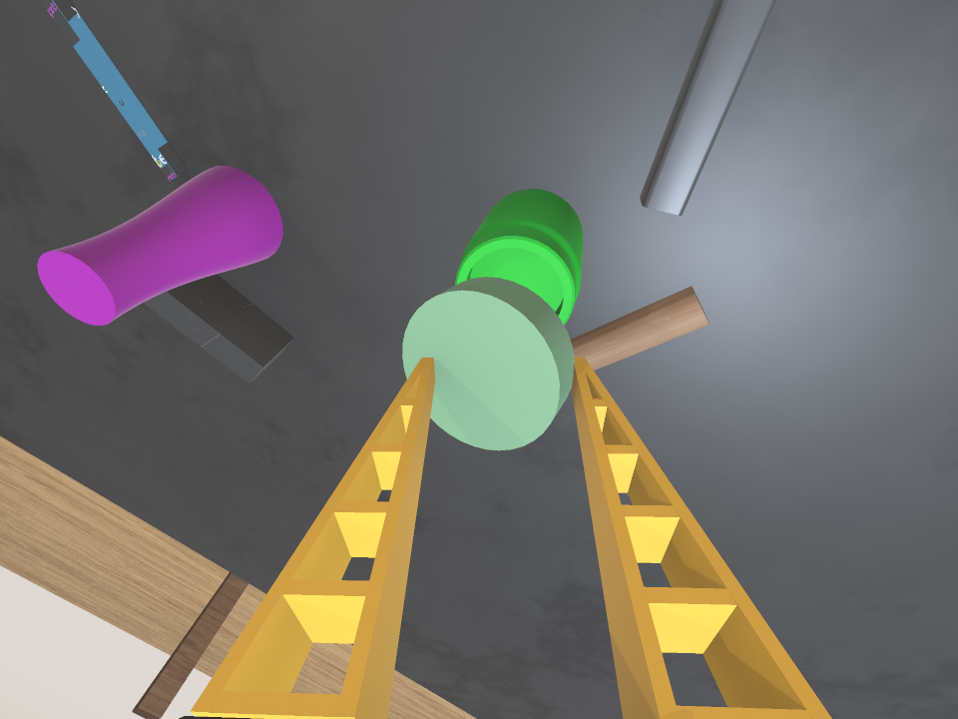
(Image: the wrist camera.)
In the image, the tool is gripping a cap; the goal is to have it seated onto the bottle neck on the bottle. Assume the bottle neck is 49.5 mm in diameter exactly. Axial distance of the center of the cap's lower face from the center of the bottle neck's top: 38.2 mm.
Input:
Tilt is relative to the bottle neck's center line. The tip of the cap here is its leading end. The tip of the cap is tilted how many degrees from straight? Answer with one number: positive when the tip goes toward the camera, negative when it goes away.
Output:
-3°
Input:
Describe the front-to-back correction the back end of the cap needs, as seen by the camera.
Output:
Leaning away from the camera
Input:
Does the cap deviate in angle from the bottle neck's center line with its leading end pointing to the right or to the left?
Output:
right
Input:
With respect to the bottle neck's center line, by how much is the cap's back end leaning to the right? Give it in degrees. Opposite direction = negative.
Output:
-16
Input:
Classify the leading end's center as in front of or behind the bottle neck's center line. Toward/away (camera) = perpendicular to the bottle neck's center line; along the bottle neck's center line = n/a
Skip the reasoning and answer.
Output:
behind
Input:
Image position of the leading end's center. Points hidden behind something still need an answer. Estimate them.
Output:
[496, 355]
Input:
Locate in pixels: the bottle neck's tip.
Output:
[513, 295]
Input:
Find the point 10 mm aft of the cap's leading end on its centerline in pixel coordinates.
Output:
[483, 367]
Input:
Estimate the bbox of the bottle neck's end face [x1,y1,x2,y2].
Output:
[456, 239, 571, 345]
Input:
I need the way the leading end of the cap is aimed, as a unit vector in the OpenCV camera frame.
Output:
[0.45, -0.40, 0.80]
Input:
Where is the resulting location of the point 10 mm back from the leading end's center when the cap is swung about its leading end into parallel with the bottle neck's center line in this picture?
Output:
[490, 372]
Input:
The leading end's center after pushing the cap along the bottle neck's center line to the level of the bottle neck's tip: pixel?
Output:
[512, 306]
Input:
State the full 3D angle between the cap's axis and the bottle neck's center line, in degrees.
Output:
16
